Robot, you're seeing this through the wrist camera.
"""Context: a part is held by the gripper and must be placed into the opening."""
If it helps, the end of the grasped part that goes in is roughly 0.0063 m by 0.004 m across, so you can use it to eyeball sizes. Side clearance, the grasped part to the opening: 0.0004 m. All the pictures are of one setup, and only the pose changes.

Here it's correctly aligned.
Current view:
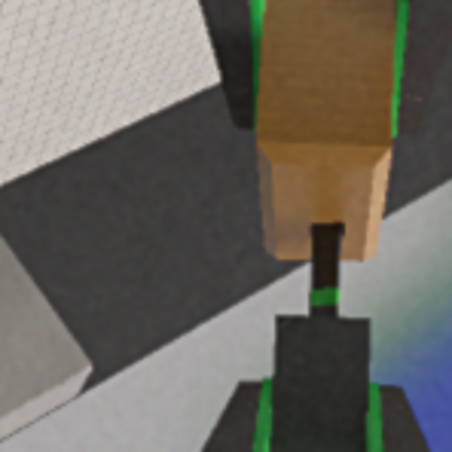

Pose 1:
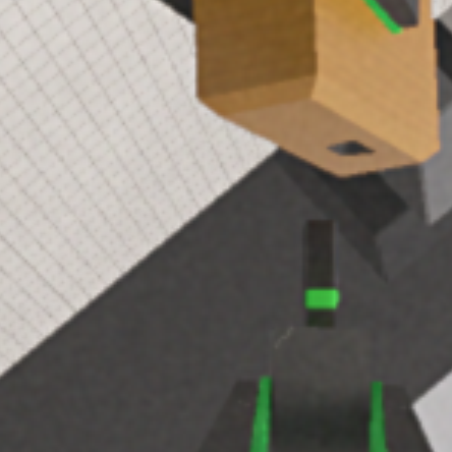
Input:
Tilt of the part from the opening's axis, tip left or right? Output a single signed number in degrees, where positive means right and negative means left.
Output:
3
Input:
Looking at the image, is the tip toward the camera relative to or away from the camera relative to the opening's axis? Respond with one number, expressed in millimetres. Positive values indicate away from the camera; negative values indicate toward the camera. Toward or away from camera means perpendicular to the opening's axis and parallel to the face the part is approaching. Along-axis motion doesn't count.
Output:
1.7
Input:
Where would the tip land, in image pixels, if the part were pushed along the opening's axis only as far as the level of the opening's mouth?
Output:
(317, 154)

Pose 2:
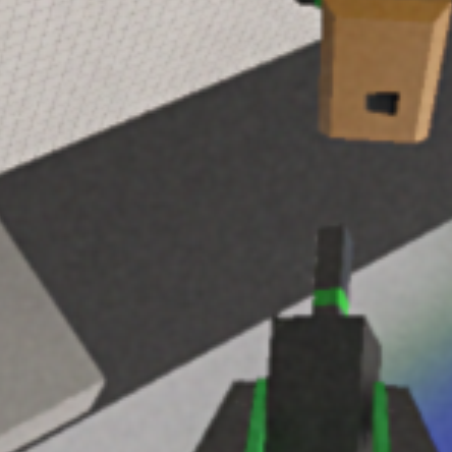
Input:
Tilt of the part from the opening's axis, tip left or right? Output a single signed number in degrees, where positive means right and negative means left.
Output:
0
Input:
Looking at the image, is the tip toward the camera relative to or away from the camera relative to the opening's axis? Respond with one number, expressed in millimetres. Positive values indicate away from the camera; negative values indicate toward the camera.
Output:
-0.3
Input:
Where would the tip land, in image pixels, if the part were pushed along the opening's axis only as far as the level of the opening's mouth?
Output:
(343, 99)

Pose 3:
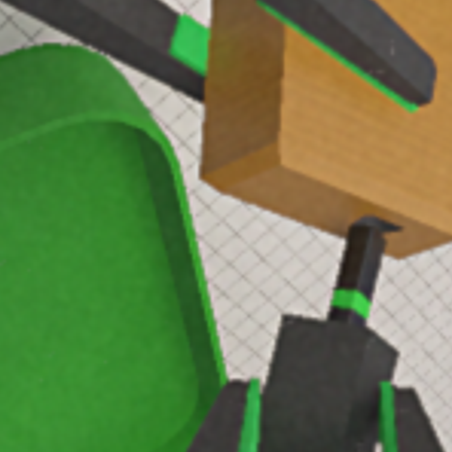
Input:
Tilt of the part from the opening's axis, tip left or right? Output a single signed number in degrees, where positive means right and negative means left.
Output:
12
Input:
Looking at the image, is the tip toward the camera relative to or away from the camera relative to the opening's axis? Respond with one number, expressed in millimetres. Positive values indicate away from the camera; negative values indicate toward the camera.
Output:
-0.9
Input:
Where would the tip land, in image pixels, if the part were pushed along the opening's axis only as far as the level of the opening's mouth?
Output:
(368, 223)

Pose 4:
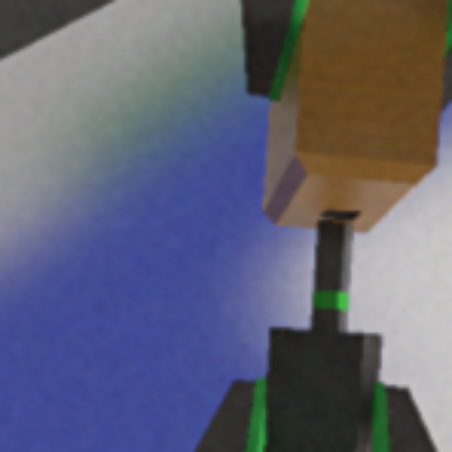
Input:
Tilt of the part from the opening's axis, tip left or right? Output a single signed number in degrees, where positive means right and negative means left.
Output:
0
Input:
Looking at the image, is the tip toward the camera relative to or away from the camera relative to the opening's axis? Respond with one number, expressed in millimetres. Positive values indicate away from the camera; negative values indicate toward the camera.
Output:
3.2
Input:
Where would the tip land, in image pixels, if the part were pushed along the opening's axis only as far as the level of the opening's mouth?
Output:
(335, 219)

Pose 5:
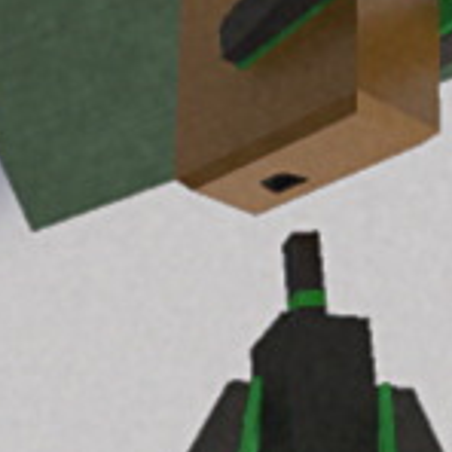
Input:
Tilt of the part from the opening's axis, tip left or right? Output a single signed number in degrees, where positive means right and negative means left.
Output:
-5
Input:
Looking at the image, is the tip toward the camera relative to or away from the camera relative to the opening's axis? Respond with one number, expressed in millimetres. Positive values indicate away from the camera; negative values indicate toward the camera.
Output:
-2.8
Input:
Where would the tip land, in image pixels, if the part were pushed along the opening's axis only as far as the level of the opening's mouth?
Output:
(300, 173)

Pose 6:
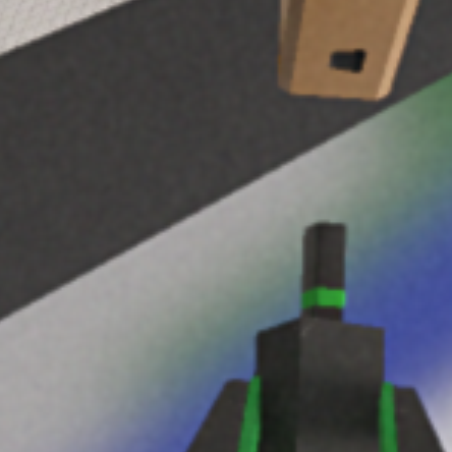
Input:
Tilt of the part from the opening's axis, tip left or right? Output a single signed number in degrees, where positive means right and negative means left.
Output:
0
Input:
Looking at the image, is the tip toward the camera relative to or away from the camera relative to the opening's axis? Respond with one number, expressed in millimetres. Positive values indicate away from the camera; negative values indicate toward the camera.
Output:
2.3
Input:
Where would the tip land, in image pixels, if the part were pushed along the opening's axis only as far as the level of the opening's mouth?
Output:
(329, 67)

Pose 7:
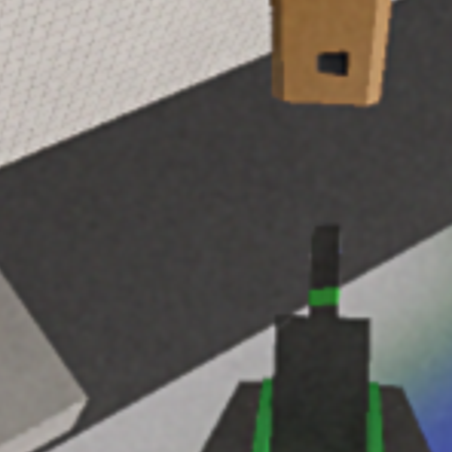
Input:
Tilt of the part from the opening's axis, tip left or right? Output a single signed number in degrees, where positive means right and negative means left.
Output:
-1
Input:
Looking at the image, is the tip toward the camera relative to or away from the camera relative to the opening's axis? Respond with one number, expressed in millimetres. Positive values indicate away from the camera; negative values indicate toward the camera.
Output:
-1.1
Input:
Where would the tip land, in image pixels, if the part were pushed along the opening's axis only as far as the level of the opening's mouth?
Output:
(335, 59)
